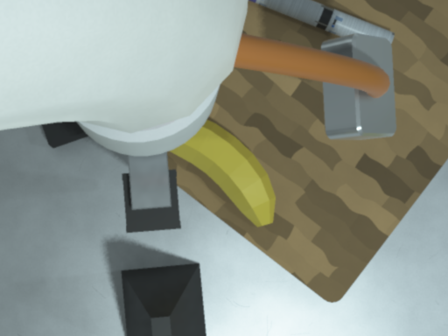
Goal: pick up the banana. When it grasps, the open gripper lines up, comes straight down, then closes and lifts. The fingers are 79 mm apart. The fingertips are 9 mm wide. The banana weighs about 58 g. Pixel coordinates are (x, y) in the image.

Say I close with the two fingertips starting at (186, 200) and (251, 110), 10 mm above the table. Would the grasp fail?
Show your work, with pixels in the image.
Way in: clear.
The fingers overlap it by 18 mm from their tips.
Width at the pads: 33 mm
Once gripped, the pads press on it head-on.
Weight: about 58 g
Center of mass: (217, 159), 4 mm horizontally from the middle of where it's gripped
The pads can hold that.
Answer: No.
